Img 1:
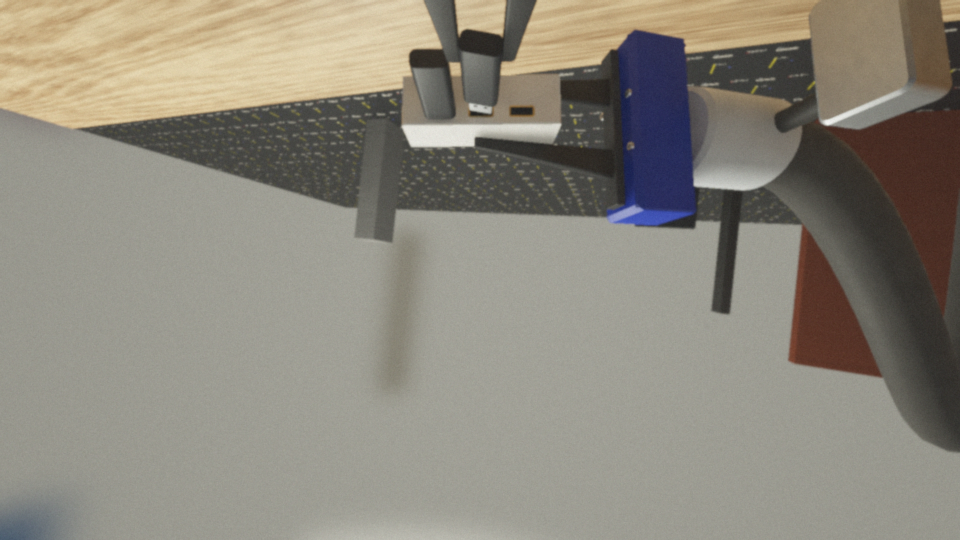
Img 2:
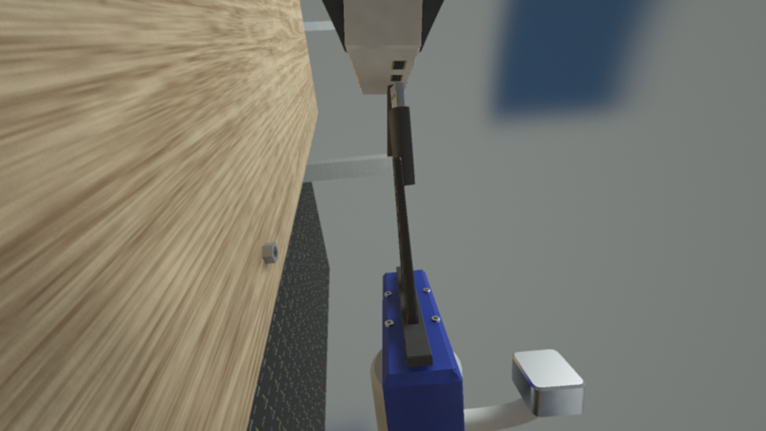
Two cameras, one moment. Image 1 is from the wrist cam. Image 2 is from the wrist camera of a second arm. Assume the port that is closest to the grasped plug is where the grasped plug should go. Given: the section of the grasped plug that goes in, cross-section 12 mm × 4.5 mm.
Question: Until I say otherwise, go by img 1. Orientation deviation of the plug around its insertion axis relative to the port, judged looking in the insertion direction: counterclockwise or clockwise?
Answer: clockwise
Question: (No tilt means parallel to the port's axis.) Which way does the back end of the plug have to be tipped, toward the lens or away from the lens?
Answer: Away from the lens
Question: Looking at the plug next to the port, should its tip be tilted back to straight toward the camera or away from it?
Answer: Its tip should be tilted back toward the camera.
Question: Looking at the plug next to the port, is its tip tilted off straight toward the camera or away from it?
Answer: Its tip is tilted off away from the camera.
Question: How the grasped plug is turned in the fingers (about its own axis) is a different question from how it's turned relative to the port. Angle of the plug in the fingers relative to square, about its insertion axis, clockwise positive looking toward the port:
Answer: +10°
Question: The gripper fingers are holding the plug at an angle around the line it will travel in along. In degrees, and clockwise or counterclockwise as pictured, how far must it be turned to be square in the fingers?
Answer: 10 degrees, counterclockwise
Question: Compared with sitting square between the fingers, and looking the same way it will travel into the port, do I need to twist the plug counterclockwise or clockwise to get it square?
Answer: counterclockwise
